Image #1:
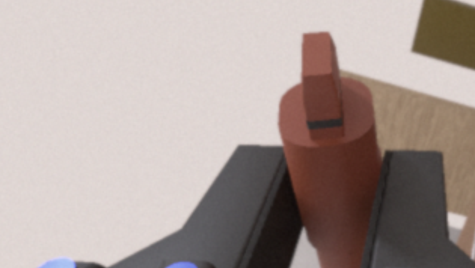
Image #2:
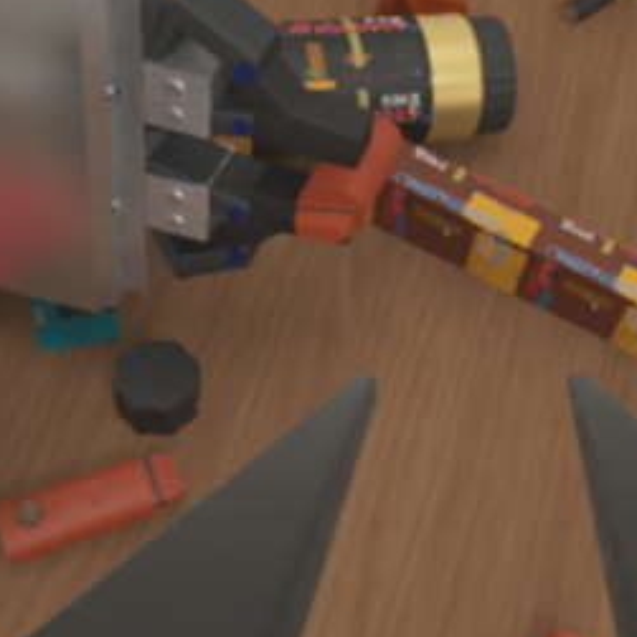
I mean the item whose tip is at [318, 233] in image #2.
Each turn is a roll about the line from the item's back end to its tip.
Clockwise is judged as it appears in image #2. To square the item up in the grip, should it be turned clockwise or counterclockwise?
Clockwise

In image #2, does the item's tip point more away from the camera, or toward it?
Toward

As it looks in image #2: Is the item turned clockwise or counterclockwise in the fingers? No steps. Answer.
Counterclockwise
